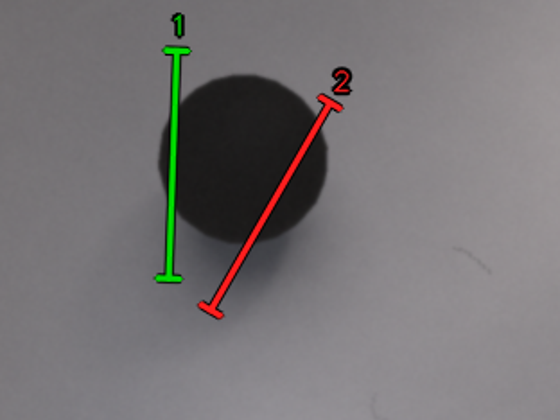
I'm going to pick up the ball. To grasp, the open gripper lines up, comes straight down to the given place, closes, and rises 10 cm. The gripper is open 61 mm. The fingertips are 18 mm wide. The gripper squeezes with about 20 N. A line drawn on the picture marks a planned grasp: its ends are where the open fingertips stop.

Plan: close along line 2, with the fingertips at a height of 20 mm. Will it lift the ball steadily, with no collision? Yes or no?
Yes
